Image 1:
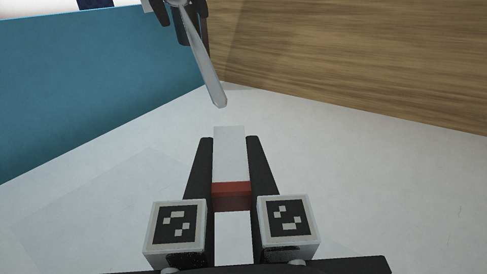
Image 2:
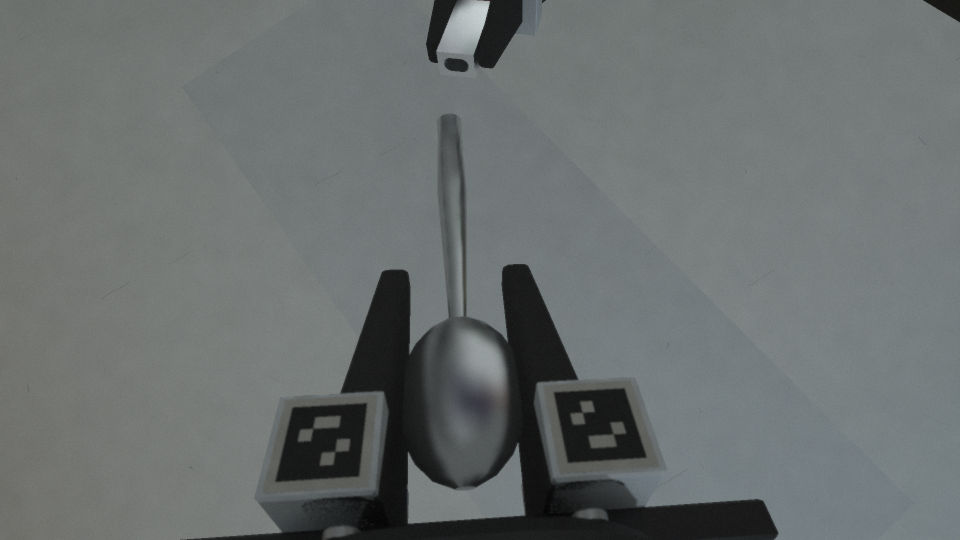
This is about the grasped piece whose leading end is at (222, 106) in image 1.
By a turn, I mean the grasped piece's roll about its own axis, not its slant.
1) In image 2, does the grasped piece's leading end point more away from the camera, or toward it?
away
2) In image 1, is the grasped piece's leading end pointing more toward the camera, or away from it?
toward
